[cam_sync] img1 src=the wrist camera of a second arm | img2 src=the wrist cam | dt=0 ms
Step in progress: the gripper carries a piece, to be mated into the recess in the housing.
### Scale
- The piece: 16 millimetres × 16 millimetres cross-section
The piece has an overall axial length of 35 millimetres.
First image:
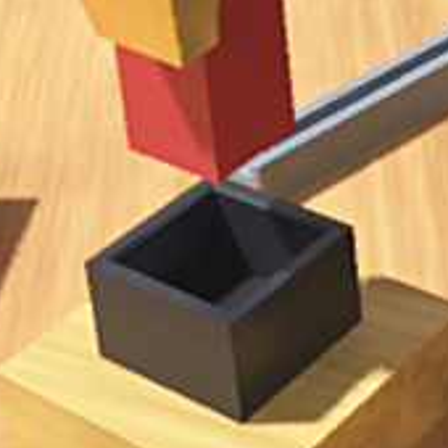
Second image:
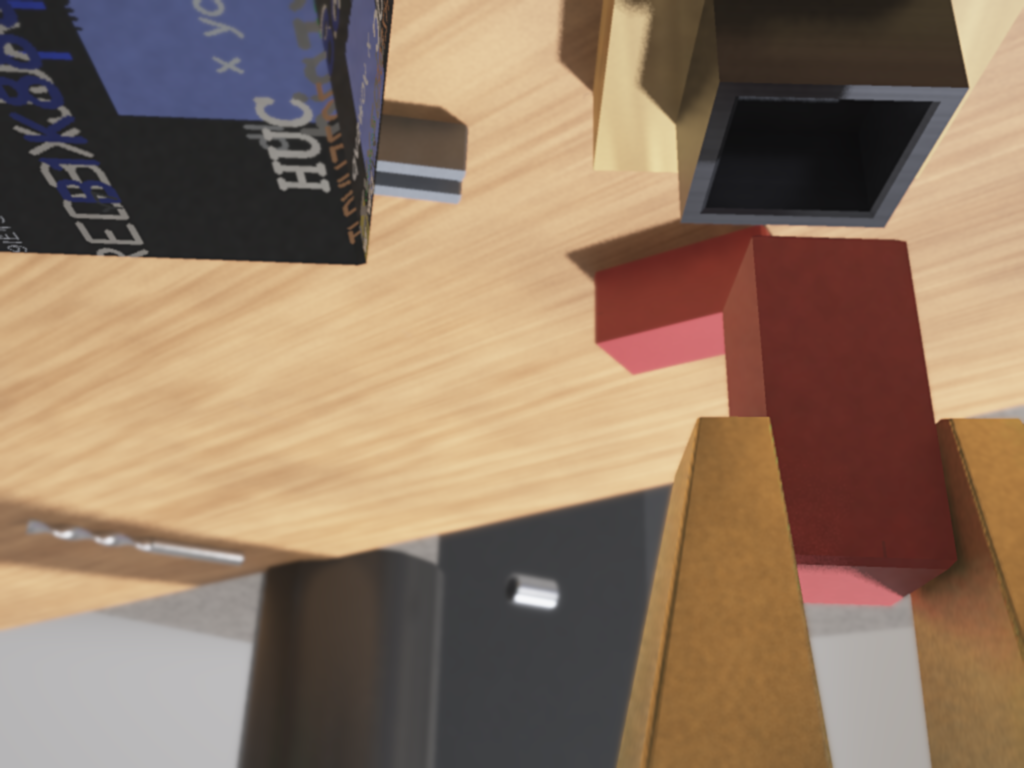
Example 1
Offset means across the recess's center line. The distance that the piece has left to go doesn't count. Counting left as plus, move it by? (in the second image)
-1.6 mm
